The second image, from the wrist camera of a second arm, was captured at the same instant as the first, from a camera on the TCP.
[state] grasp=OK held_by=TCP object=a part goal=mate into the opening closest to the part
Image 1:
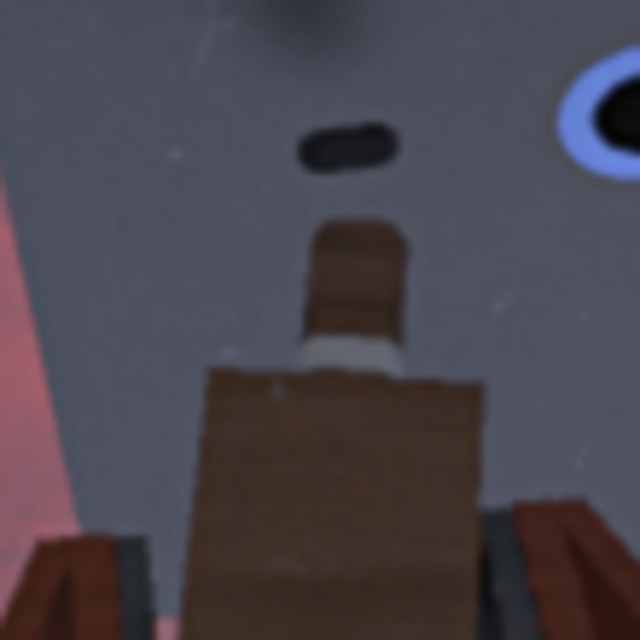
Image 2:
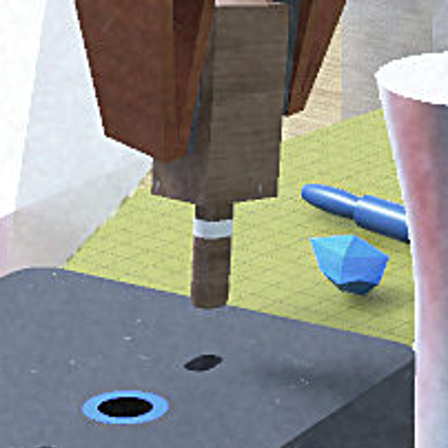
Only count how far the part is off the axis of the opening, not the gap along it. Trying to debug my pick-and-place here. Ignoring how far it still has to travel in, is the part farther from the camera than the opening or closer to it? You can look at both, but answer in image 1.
Closer

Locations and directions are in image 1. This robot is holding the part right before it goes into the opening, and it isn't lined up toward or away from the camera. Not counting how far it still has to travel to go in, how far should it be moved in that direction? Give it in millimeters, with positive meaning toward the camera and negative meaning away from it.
-1.2 mm

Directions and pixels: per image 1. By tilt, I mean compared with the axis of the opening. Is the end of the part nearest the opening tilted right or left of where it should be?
right
